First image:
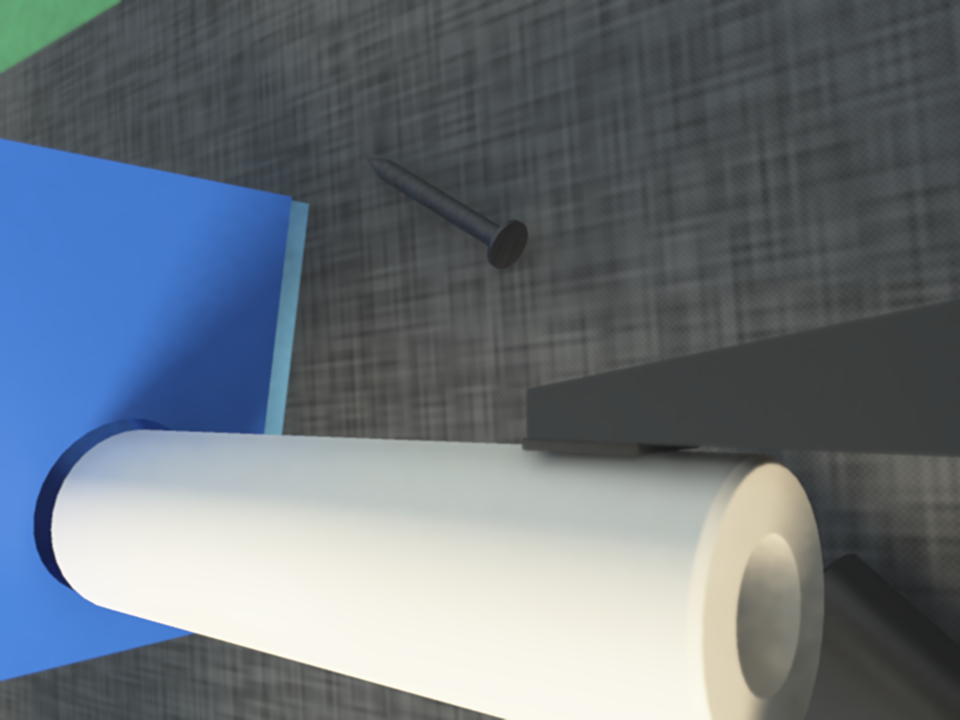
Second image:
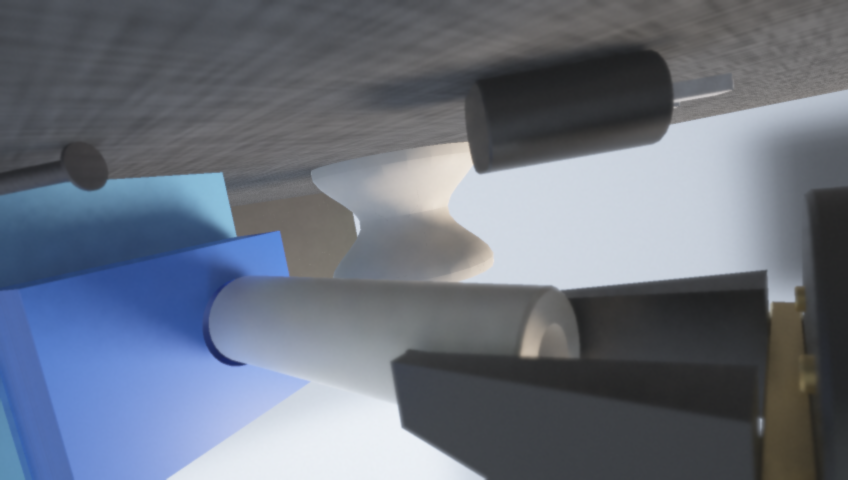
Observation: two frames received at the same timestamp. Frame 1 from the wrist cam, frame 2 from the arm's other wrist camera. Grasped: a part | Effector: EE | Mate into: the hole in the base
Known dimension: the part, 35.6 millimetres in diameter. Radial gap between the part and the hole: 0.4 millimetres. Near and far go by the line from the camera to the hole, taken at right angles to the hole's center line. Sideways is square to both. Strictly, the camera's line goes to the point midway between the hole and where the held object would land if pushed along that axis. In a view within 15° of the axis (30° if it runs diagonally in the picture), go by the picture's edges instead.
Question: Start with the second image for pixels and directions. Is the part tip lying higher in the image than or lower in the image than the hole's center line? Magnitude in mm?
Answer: 1.6 mm higher
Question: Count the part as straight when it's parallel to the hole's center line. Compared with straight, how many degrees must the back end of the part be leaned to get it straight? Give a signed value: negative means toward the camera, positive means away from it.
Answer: +9°
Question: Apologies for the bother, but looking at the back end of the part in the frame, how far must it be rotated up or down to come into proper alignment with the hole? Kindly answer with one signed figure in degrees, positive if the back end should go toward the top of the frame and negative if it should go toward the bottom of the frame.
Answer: +5°
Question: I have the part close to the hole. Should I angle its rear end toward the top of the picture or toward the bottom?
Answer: Top
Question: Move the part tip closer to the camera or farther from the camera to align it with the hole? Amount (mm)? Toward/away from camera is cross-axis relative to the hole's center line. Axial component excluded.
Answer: 1.0 mm closer
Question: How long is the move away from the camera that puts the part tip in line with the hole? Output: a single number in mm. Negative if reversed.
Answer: -1.0
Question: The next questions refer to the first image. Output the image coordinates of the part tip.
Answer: (139, 518)
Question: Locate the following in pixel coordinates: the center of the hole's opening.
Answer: (122, 506)
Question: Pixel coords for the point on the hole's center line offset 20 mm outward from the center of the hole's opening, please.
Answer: (179, 533)
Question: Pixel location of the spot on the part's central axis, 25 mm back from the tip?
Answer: (213, 530)
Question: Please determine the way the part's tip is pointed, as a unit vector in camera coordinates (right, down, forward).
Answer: [-0.77, 0.03, 0.64]
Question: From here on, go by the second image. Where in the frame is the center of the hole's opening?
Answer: (241, 321)
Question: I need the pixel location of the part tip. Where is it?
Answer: (251, 317)
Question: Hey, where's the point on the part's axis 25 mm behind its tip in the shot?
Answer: (286, 323)
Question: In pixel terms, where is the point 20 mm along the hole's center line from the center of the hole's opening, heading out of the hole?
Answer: (275, 321)
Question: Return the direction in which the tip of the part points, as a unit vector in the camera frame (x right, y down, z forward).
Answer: [-0.77, 0.03, 0.64]
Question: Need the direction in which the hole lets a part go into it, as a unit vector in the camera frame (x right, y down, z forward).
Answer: [-0.87, 0.09, 0.49]
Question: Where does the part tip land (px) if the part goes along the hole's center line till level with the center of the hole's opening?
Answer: (244, 318)
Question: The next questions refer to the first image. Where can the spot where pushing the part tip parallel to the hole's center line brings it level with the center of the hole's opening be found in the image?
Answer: (127, 512)
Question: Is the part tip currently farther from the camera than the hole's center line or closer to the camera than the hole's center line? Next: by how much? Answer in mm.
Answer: 1.7 mm farther
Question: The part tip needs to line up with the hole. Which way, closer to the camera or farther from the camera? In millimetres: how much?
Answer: 1.7 mm closer
